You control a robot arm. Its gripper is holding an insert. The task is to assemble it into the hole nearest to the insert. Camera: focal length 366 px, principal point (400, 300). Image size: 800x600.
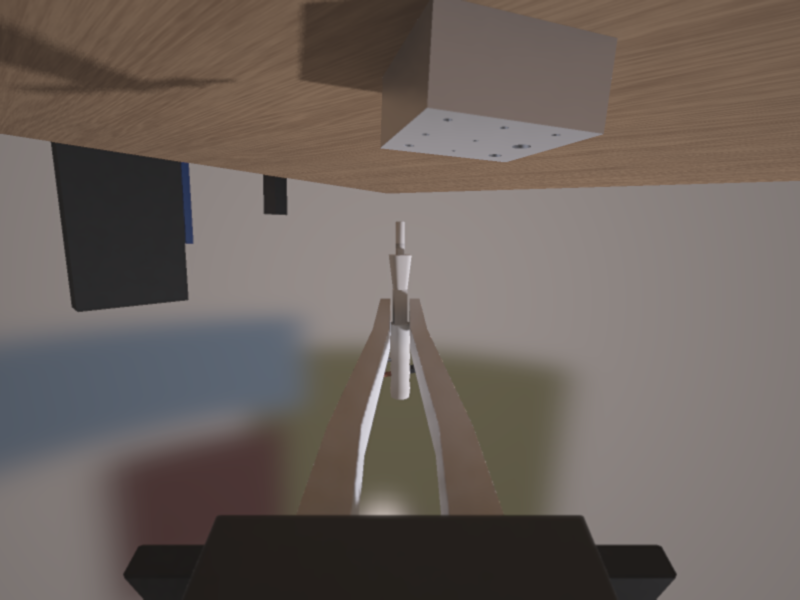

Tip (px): (400, 221)
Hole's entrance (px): (409, 145)
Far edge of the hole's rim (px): (408, 146)
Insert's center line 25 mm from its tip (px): (400, 282)
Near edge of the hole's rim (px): (409, 144)
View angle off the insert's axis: 89 degrees
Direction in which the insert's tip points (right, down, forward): [0.00, -0.98, -0.19]
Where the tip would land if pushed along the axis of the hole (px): (403, 146)

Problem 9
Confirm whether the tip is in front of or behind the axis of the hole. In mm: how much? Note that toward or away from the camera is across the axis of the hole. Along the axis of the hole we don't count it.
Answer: 2.4 mm behind

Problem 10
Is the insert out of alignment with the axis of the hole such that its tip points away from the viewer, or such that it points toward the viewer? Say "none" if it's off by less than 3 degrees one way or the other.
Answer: none

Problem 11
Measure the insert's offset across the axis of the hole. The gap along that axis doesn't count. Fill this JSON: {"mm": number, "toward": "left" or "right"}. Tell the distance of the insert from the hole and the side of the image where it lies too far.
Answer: {"mm": 2.1, "toward": "left"}

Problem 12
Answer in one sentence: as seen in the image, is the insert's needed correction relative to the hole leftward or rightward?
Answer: Its needed correction is rightward.

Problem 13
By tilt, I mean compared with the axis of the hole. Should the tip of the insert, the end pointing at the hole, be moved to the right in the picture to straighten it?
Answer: Yes
